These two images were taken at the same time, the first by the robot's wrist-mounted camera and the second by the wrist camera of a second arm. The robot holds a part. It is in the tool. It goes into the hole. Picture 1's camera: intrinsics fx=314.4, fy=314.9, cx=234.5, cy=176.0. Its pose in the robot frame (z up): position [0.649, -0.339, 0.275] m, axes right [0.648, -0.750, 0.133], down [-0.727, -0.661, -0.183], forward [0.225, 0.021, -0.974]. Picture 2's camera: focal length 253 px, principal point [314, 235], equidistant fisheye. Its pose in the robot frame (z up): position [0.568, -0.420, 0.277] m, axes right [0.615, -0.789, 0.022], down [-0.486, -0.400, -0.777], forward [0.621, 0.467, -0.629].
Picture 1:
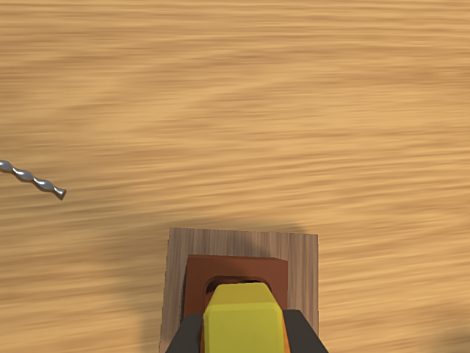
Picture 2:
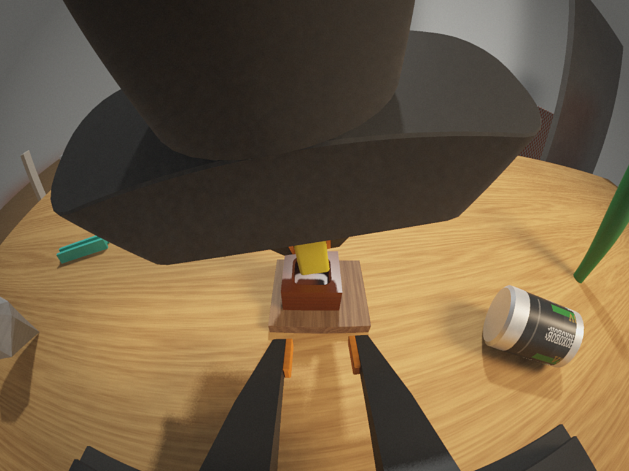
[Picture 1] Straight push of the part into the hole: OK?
Not yet. Tilt the part's back end 8° right, pivoting on its tip. Turn it 5° clockwise, as seen from its back end. Move the part 1 mm left and 1 mm down in the image. Then guide it straight in.
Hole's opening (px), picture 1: [236, 313]
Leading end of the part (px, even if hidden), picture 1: [242, 310]
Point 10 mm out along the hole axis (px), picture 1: [242, 322]
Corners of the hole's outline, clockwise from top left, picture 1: [206, 279], [268, 281], [266, 347], [202, 347]
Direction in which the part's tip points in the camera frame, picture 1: [0.01, 0.20, 0.98]
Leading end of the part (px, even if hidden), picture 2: [314, 264]
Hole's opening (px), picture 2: [311, 270]
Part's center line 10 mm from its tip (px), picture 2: [311, 250]
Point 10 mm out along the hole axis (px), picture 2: [311, 256]
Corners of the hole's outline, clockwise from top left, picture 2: [295, 257], [328, 258], [329, 283], [293, 283]
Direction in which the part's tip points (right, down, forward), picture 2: [0.13, 0.77, 0.62]
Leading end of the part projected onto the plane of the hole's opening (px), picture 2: [313, 268]
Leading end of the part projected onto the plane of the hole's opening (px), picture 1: [241, 308]
